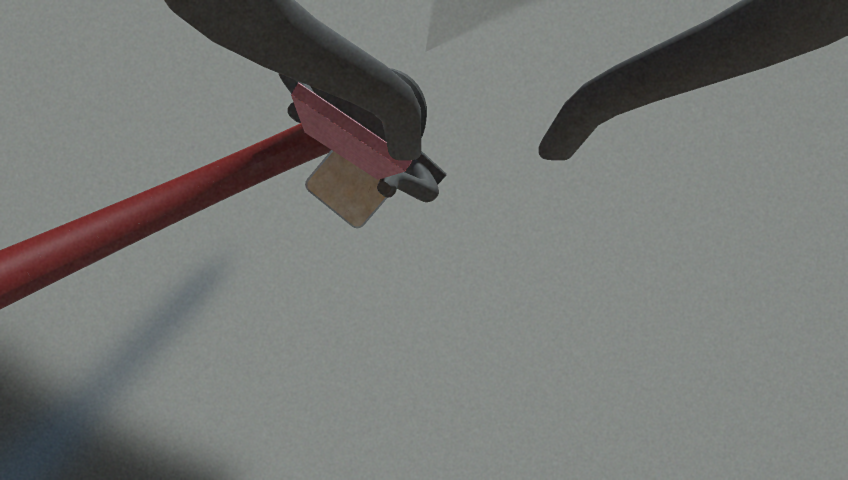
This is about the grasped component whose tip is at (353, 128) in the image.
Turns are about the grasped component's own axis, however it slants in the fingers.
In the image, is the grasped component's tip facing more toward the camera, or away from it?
toward
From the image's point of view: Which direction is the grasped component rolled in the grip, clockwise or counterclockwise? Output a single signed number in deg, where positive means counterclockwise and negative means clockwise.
+8
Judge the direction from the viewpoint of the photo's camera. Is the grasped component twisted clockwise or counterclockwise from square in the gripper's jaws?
counterclockwise
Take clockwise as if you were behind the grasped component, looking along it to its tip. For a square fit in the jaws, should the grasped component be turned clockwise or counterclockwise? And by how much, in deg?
counterclockwise, 8°
